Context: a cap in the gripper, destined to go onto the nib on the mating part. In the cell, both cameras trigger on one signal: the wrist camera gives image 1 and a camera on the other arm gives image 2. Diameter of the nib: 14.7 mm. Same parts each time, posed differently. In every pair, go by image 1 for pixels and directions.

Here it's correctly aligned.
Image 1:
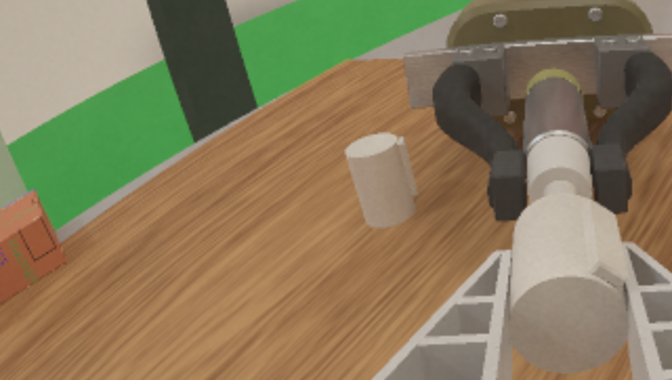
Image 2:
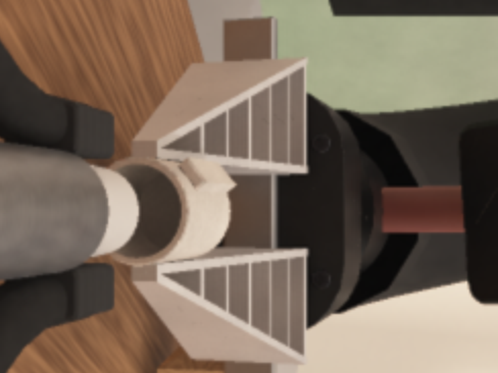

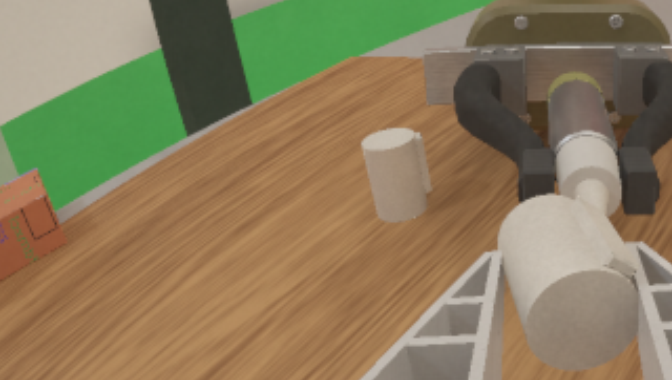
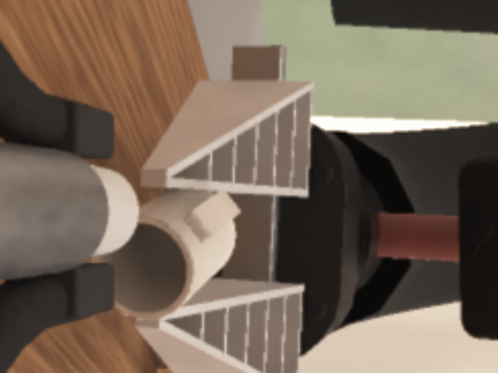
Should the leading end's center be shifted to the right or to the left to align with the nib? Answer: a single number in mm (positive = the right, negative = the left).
9.7
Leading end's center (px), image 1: (546, 239)
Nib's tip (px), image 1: (594, 218)

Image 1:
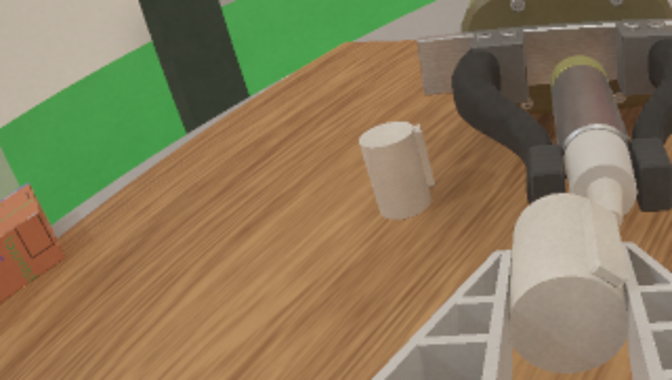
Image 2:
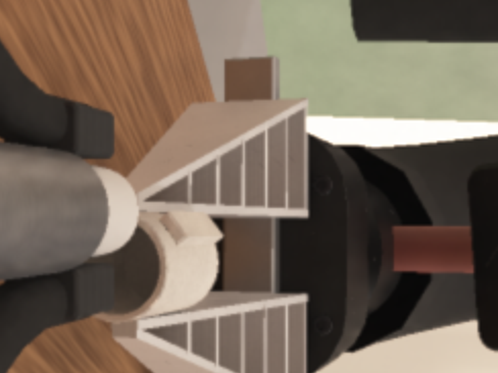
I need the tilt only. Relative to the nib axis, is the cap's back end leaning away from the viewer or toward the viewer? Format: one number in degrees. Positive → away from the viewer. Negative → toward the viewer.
-2
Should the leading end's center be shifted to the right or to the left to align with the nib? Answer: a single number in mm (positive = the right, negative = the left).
9.3
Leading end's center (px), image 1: (563, 237)
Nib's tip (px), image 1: (610, 221)

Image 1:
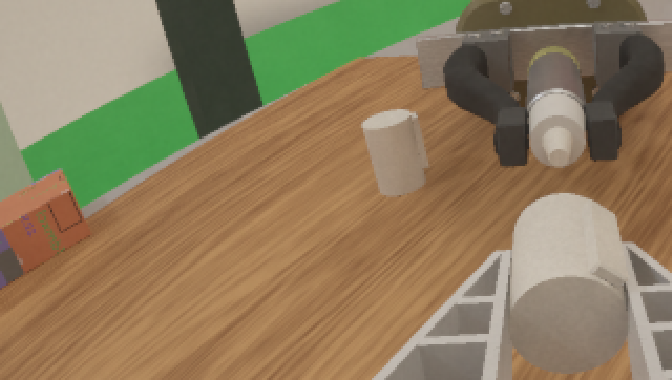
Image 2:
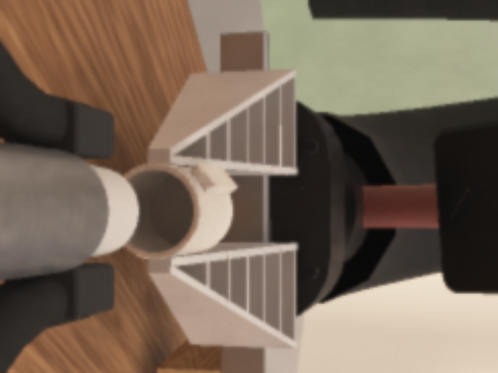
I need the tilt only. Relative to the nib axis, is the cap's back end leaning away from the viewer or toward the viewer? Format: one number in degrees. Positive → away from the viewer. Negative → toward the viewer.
1
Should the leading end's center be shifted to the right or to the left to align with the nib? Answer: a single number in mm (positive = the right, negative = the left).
-0.1
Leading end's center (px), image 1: (563, 237)
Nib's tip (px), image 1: (558, 158)
